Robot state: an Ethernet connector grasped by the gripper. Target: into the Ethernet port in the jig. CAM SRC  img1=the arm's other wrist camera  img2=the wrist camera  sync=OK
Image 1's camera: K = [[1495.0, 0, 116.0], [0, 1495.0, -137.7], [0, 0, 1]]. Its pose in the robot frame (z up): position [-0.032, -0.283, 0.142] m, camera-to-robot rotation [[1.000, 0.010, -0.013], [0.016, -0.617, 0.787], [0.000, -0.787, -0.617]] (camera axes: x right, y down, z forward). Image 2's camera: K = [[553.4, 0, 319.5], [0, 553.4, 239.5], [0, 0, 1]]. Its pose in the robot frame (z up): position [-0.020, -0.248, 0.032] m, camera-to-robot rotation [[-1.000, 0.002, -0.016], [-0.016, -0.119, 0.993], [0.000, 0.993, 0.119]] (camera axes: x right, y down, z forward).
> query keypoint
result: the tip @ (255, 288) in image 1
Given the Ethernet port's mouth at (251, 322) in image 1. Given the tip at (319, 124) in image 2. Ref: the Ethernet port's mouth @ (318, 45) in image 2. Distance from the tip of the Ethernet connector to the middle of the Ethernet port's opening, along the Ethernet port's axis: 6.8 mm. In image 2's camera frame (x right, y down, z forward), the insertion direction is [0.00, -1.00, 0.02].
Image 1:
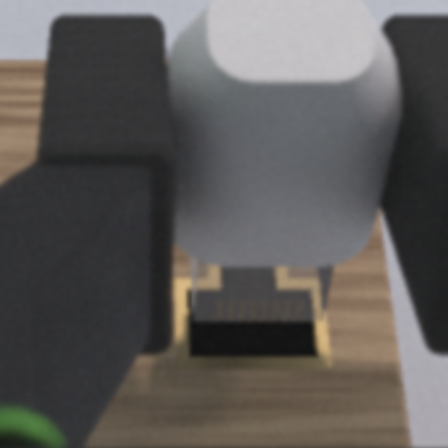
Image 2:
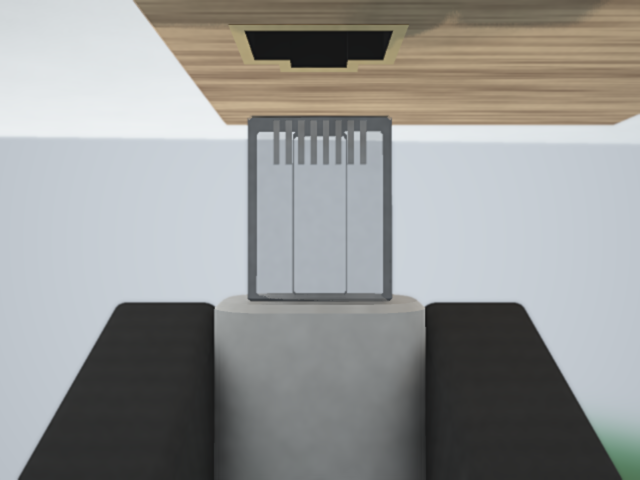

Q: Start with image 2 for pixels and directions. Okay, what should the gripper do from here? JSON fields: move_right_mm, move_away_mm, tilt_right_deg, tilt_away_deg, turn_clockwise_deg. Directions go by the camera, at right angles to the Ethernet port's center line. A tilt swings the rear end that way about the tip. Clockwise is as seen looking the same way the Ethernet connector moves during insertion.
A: {"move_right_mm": -0.1, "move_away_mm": 0.1, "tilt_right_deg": 0, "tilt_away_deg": 0, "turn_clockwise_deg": 0}
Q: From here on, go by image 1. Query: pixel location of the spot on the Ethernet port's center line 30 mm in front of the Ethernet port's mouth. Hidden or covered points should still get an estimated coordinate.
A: (275, 144)
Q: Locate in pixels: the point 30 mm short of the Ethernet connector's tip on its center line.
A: (281, 96)
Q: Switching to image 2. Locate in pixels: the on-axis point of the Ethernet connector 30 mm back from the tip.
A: (320, 474)
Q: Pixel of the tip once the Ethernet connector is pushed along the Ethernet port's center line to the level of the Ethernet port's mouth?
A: (319, 45)
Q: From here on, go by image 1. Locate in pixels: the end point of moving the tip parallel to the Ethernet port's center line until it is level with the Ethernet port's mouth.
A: (250, 323)
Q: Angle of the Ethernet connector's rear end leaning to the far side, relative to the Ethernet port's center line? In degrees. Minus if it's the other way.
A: 0.0
